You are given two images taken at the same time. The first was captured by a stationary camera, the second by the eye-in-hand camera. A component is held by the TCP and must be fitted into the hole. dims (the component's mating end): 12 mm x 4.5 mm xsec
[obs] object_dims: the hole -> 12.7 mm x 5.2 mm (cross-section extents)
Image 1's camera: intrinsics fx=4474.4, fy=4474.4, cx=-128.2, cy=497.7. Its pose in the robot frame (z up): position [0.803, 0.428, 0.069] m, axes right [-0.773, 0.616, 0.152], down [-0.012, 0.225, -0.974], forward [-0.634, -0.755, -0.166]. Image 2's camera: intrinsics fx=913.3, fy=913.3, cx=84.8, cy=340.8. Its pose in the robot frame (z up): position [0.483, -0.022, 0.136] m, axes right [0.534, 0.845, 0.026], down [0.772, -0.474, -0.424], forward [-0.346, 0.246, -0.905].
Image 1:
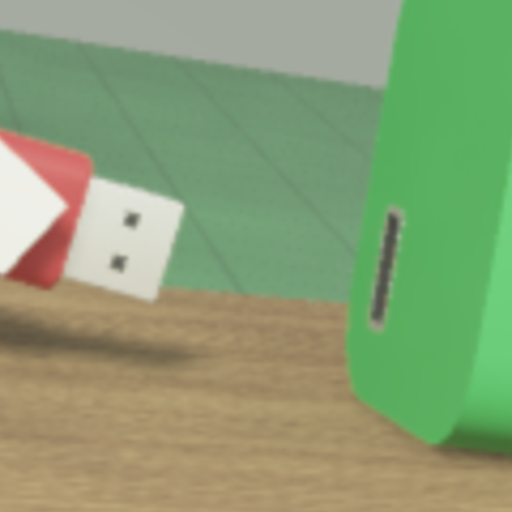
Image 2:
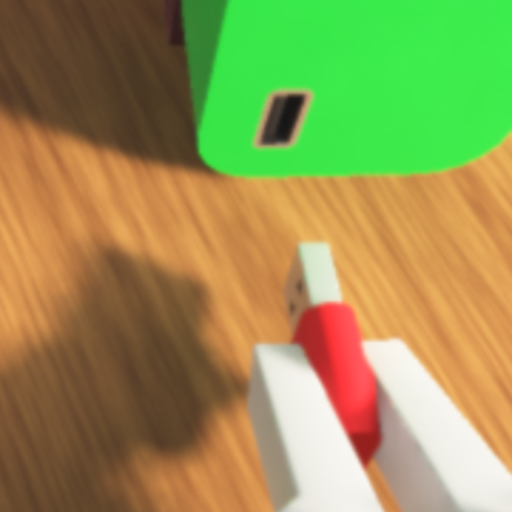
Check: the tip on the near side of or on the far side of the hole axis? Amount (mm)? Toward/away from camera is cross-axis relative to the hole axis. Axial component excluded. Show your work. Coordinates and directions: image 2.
Image 2: tip at (303, 266), hole at (282, 120)
Image 1: tip at (166, 252), hole at (385, 268)
Let g be the gap along the axis, d the offset away from image 2's camera, and s the offset to the right in image 2
s ≈ -0.5 mm
In image 2 it looks 22.2 mm out along the axis: 0.8 g + 0.6 d = 22.2
In image 1 it looks 1.6 mm across the axis (down is positive): 0.98 d - 0.22 s = 1.6
Solving: g = 26.6 mm, d = 1.5 mm
So: 1.5 mm to the far side
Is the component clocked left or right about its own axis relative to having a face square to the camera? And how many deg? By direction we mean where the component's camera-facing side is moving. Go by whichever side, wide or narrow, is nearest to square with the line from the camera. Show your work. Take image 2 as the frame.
Across its tip, its midline runs from (289, 267) to (318, 266)
Square to the camera, that would run from (289, 270) to (318, 263)
So it's rolled about 19° right
So: 19° right
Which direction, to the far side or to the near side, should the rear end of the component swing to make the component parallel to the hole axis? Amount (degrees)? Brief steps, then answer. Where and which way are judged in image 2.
If it were straight, the component would be seen about 62° from end-on
It's seen about 54° from end-on
Its rear end leans 62 - 54 = 8° to the near side, so its tip points to the far side
So: 8° to the far side
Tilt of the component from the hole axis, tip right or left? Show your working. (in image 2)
Tip at (303, 266)
20 mm back along its center line: (329, 379)
If it were straight, that would be at (324, 388)
The difference has a component of 6.2 px right
At about 7.25 px/mm, that's 6.2 / 7.25 = 0.9 mm
Its rear end leans asin(0.9 / 20) = 3° that way, so its tip points left
So: Left
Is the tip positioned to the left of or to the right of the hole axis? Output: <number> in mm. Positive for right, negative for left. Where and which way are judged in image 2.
-0.5
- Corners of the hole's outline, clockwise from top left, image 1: (388, 213), (400, 218), (382, 324), (370, 318)
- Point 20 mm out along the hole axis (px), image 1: (223, 246)
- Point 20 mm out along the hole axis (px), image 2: (299, 224)
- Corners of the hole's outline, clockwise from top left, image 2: (274, 94), (307, 93), (289, 144), (258, 144)
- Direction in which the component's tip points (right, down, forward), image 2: [-0.05, -0.84, 0.55]
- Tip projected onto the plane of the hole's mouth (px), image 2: (280, 126)
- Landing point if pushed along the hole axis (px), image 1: (383, 281)
